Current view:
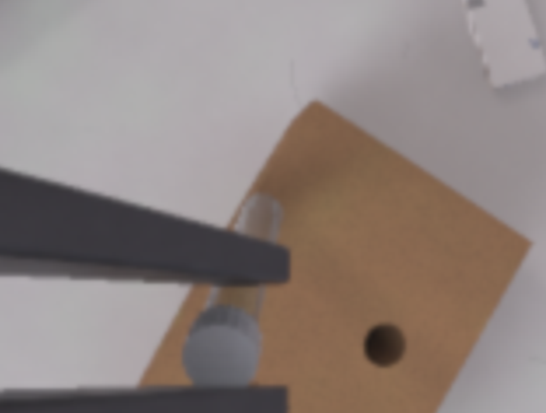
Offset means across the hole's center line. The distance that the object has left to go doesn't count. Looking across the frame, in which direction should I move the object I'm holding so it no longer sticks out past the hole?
To the right.

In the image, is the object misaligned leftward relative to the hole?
Yes

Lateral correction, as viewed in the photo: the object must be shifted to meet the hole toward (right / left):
Right

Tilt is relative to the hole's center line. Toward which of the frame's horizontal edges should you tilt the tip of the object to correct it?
Toward the bottom edge

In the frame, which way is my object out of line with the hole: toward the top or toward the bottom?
top

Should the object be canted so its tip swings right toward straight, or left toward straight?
Left

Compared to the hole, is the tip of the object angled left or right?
Right.

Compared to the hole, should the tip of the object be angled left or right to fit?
Left.
